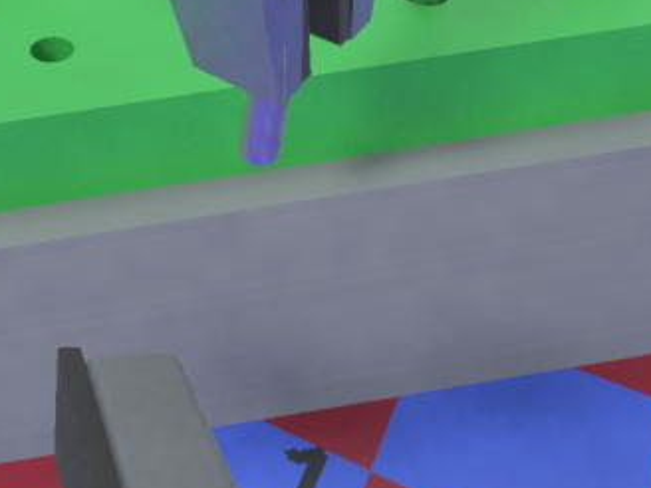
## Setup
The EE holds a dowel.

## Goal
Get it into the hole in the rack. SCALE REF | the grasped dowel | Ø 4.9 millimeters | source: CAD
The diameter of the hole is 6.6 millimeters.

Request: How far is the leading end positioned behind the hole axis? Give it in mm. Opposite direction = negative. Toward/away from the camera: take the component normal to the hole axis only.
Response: -27

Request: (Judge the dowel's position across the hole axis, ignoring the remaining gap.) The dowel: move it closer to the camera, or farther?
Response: Farther

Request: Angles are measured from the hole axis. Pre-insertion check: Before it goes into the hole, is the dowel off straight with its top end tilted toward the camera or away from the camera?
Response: Its top end is tilted 13.4° toward the camera.

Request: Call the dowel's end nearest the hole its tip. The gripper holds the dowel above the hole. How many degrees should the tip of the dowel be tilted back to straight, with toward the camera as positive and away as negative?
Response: +13.4°

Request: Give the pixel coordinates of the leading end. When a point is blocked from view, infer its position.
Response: (258, 148)

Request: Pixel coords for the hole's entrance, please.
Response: (51, 49)

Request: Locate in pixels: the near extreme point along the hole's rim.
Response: (50, 62)

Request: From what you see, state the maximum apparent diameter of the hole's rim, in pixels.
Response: 45

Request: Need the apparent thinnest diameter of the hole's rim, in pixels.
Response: 25

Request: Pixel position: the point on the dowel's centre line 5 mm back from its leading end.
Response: (262, 122)

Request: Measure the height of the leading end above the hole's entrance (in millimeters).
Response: 4

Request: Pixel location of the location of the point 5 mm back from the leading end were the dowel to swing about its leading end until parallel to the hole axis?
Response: (260, 115)

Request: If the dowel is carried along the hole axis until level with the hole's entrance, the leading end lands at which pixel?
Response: (256, 175)
